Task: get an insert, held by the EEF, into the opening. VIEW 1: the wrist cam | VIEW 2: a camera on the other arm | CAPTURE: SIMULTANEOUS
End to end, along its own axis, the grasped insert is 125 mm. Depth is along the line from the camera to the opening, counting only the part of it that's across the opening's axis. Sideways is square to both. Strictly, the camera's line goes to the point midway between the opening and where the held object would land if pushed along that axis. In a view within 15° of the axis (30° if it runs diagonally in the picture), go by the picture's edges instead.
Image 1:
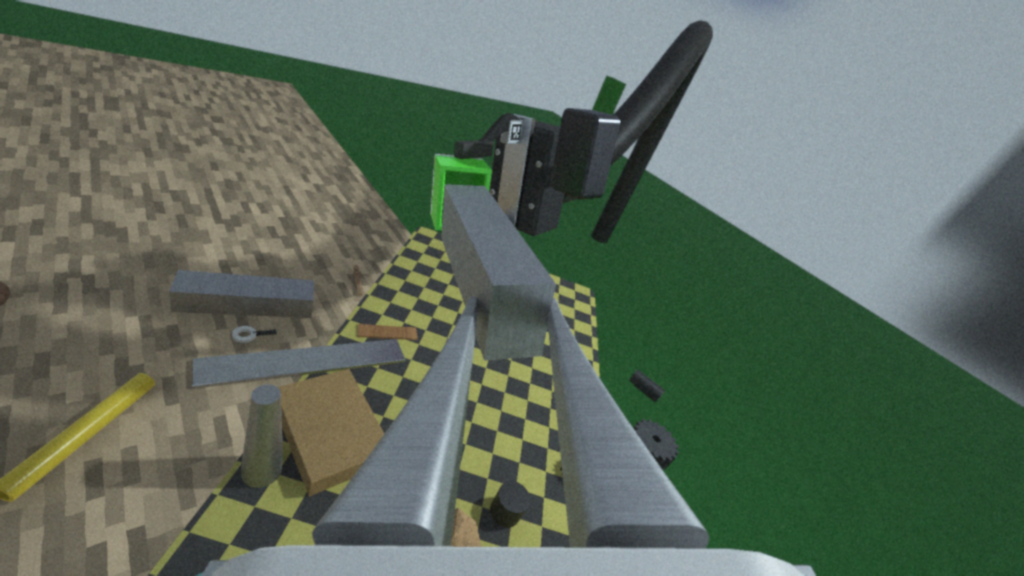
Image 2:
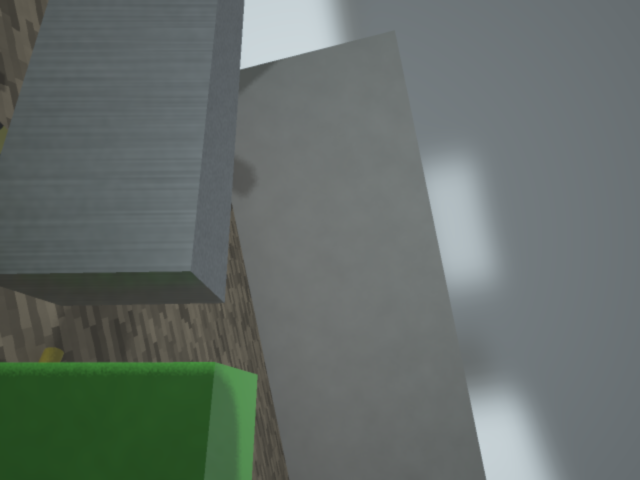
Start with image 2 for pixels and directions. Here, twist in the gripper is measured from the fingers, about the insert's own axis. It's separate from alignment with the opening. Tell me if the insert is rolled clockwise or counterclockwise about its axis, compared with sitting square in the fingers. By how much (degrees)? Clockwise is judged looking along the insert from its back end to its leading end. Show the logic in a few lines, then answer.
Across its leading end, its midline runs from [20, 292] to [210, 289]
Square in the fingers, that would run from [12, 290] to [212, 292]
So it's rolled about 7° clockwise
Answer: Clockwise, 7°

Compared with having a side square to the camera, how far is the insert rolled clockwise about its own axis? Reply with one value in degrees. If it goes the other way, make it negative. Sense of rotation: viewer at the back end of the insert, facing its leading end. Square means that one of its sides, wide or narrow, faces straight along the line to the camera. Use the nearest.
27

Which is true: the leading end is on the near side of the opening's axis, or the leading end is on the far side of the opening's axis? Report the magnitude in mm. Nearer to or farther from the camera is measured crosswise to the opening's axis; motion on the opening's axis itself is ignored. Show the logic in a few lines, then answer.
Image 2: leading end at [115, 291], opening at [114, 370]
Image 1: leading end at [462, 212], opening at [463, 200]
Let g be the gap along the axis, d the offset away from image 2's camera, and s the offset to the right in image 2
s ≈ -2.1 mm
In image 2 it looks 14.0 mm out along the axis: 1.0 g - 0.05 d = 14.0
In image 1 it looks -3.7 mm across the axis (right is positive): -1.0 d + 0.08 s = -3.7
Solving: g = 14.2 mm, d = 3.5 mm
Answer: Far side, 3.5 mm

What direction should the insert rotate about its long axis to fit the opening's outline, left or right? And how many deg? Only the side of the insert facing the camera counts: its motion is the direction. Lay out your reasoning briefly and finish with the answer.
Across its leading end, its midline runs from [20, 292] to [210, 289]
Matched to the opening, that would run from [22, 293] to [209, 289]
So it's rolled about 2° right
Answer: Left, 2°

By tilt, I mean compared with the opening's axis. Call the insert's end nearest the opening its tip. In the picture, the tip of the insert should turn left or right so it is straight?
left

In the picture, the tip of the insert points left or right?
right

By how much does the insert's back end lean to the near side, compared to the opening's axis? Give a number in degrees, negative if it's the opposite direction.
0

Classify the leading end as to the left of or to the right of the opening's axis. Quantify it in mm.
Left, 2.1 mm

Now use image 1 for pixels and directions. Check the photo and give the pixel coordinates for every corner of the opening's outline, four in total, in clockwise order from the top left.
[445, 171], [485, 175], [479, 227], [441, 225]

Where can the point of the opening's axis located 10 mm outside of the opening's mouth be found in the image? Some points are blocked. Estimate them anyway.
[465, 205]

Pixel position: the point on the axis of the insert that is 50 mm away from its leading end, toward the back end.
[479, 245]

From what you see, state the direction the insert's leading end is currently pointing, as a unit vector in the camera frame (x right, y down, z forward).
[-0.27, -0.49, 0.83]

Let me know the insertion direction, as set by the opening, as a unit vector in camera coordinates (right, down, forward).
[-0.25, -0.48, 0.84]

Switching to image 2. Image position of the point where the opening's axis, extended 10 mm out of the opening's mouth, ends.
[125, 311]

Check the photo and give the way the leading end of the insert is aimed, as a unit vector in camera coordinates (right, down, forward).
[0.02, 0.94, -0.35]

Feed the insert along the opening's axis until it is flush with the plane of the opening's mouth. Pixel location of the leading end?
[100, 370]

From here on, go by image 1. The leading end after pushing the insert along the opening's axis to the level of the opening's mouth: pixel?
[459, 205]

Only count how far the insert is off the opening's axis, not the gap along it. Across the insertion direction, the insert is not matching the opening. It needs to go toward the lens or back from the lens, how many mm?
Toward the lens, 1.9 mm.

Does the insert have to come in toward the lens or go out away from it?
in
